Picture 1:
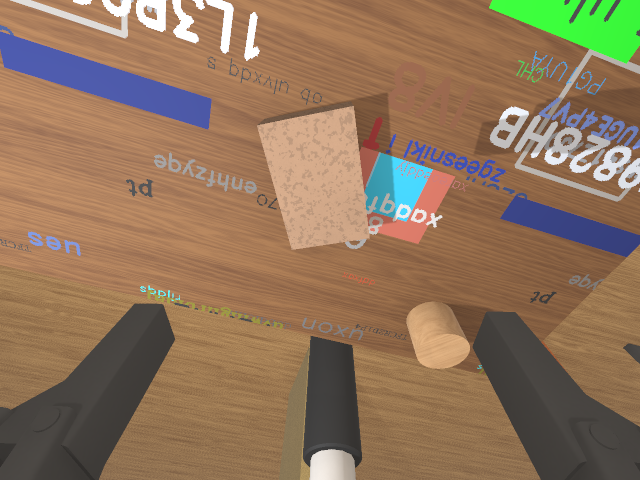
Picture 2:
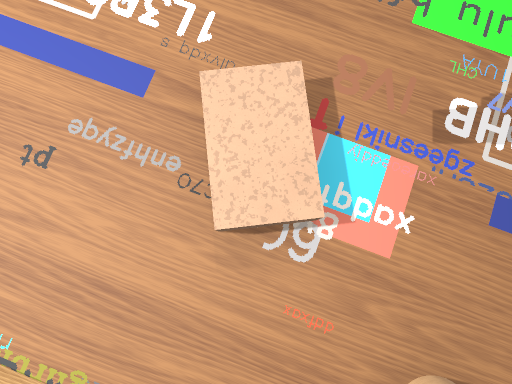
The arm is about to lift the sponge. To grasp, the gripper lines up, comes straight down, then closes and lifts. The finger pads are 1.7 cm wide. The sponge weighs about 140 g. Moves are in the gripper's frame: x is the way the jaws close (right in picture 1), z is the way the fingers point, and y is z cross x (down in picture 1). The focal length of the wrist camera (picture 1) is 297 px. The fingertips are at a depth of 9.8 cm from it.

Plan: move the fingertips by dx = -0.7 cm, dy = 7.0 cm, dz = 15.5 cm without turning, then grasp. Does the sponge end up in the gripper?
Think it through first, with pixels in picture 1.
Open fingertips: (259, 250) and (373, 252)
Their height above the table: 1.2 cm
Way in: clear.
Between the pads: nothing. They close 0.3 cm to the side of it.
Answer: No.
